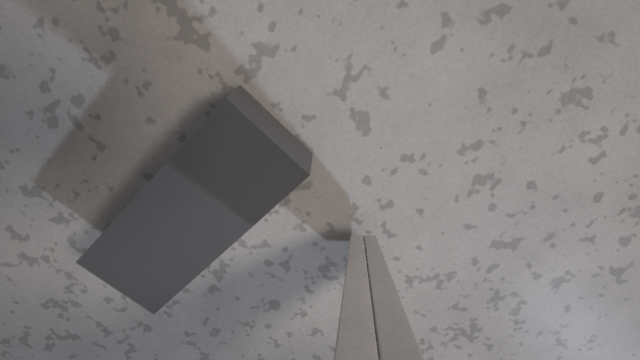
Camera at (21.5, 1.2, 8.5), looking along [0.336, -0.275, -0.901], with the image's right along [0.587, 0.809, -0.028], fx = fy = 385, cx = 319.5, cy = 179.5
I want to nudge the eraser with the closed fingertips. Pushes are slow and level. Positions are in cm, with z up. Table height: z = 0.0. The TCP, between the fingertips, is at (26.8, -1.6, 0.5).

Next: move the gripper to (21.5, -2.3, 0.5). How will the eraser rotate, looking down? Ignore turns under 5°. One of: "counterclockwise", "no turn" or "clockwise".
counterclockwise

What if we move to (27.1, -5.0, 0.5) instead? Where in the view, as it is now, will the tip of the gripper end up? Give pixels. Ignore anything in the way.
(266, 315)
